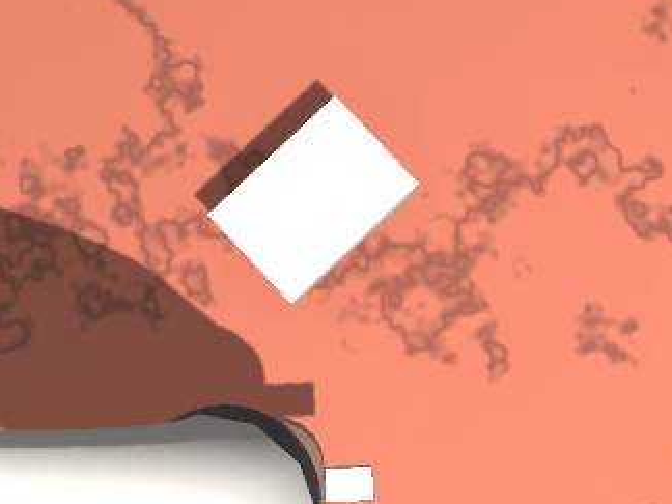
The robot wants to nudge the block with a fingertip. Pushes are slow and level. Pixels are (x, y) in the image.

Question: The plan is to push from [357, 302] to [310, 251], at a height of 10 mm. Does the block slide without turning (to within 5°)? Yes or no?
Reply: No
